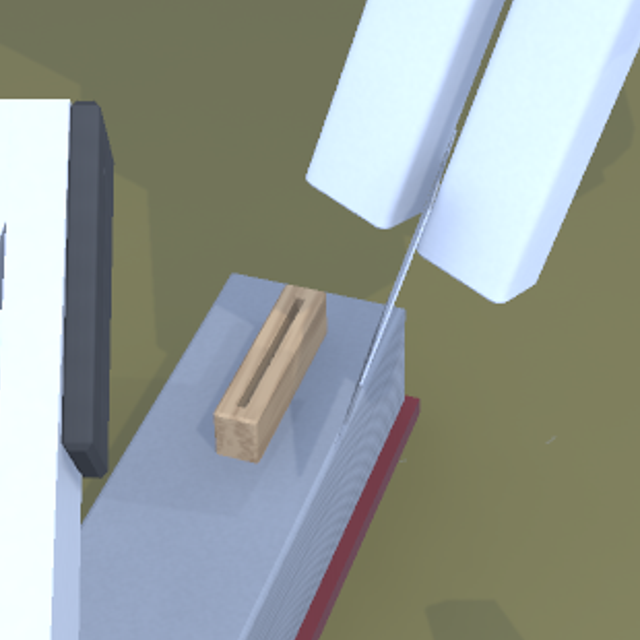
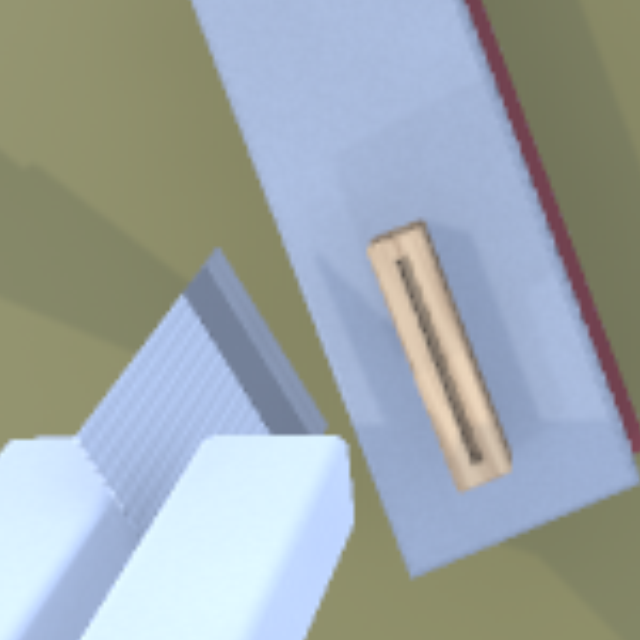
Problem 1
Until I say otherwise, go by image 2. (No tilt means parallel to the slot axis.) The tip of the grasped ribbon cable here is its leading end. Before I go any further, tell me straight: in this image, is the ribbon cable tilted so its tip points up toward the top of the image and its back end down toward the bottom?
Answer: Yes
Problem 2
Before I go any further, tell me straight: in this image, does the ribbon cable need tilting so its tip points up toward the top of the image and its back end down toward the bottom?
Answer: No
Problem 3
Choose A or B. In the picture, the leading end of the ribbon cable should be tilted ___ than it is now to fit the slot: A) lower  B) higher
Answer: A
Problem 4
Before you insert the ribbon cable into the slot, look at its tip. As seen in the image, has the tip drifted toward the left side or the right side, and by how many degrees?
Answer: The right side, 10 degrees
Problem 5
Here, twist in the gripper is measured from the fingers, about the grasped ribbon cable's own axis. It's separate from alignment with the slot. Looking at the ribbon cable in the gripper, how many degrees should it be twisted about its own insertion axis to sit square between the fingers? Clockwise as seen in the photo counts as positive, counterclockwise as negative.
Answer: 24°
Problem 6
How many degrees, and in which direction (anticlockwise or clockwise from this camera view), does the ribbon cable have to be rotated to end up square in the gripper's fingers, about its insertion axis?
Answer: 24°, clockwise
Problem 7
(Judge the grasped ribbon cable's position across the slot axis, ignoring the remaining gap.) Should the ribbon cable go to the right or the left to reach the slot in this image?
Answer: The right
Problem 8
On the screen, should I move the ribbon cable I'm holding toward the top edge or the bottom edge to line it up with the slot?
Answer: bottom
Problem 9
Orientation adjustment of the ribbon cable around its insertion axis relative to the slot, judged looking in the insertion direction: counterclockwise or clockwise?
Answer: clockwise
